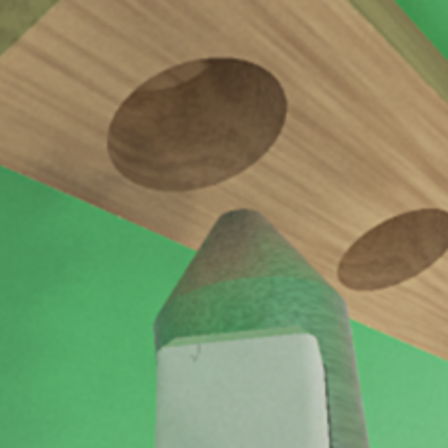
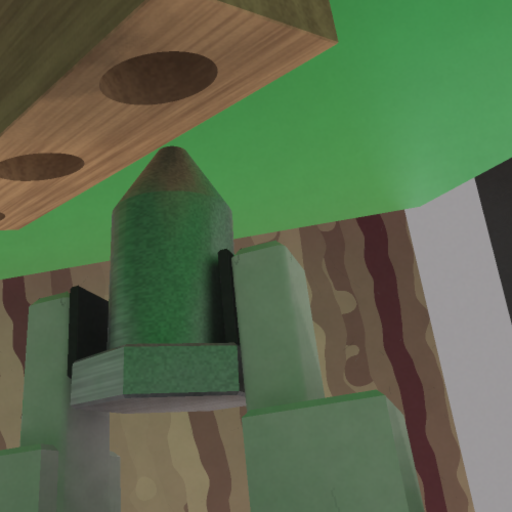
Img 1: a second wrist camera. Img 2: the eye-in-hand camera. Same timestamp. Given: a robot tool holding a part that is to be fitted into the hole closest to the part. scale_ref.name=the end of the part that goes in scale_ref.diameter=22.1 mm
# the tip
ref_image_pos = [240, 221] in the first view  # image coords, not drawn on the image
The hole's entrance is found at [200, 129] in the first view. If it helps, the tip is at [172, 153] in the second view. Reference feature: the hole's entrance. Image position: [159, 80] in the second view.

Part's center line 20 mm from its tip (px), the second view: [173, 250]
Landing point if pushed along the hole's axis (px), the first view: [200, 129]
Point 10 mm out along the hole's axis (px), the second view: [167, 128]

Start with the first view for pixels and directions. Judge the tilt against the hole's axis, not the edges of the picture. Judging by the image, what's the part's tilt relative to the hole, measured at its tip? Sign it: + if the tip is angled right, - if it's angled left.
15°

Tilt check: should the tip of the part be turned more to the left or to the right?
left

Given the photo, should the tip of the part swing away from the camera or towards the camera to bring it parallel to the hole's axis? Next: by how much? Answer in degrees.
3° away

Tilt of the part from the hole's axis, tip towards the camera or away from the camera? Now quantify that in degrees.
3° towards
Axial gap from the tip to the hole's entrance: 15.1 mm
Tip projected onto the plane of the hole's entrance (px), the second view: [159, 80]
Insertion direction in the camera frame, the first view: [-0.40, -0.83, 0.40]
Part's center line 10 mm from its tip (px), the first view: [249, 296]
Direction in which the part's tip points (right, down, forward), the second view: [-0.05, -0.93, 0.36]

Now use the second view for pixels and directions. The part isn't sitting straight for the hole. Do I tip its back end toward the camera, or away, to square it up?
Away

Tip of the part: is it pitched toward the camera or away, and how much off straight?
Away, 12°
